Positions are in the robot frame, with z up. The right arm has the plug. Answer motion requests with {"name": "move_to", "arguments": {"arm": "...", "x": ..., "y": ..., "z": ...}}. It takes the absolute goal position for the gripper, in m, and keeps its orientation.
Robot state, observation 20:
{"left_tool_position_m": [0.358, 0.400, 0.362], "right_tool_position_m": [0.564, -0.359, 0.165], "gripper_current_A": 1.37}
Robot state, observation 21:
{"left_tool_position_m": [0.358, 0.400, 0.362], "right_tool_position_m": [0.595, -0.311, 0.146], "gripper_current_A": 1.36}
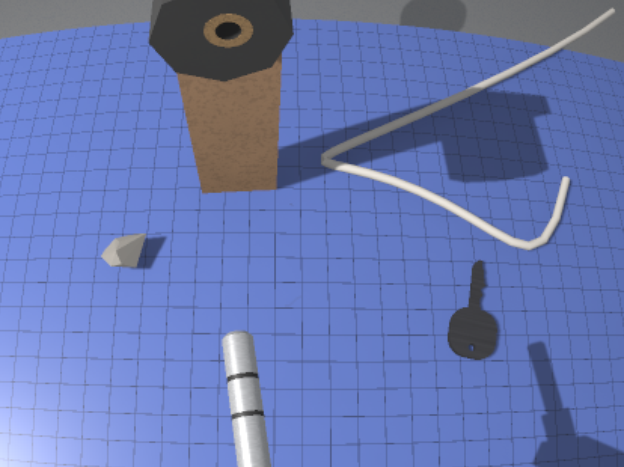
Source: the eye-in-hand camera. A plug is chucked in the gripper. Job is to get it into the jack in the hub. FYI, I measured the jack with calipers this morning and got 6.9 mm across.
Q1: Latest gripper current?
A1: 1.36 A
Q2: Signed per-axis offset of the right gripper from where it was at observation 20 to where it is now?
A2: [0.031, 0.048, -0.019]
